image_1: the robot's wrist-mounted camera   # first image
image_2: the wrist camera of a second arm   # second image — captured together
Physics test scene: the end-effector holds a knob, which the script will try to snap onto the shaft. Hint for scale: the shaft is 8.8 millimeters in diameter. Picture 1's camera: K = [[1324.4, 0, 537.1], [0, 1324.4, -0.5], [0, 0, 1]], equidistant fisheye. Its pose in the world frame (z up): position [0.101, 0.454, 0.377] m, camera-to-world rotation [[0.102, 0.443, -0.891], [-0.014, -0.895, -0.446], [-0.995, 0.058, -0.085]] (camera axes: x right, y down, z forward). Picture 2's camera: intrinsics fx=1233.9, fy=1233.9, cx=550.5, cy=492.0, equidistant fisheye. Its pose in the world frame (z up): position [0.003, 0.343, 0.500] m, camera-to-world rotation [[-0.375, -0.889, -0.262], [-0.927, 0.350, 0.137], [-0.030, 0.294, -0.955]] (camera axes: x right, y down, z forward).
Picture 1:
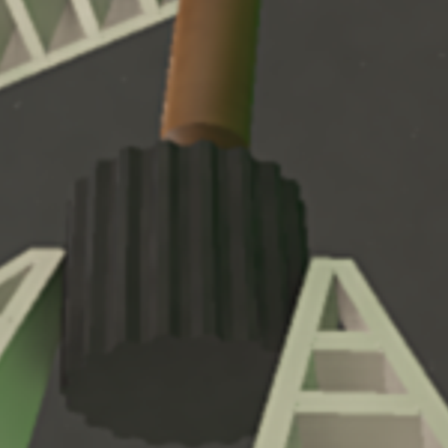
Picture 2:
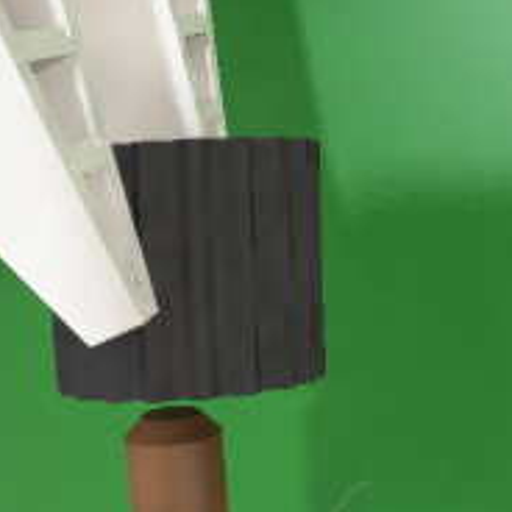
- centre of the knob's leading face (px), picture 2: (191, 380)
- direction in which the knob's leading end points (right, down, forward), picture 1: [-0.16, -0.73, 0.66]

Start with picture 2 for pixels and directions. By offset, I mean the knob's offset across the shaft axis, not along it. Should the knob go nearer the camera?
No
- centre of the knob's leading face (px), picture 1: (186, 210)
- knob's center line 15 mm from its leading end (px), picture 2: (183, 203)
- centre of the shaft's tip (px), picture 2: (171, 413)
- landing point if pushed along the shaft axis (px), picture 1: (189, 181)
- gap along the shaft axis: 3.4 mm

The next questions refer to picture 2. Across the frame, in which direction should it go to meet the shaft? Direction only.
left
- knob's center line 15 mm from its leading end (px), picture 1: (188, 348)
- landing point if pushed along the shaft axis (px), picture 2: (194, 418)
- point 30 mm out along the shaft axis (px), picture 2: (150, 67)
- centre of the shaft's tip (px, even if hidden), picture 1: (203, 164)

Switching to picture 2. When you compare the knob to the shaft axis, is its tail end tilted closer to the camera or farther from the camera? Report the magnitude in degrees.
farther, 5 degrees

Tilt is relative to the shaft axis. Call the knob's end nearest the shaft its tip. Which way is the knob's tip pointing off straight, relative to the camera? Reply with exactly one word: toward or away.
toward
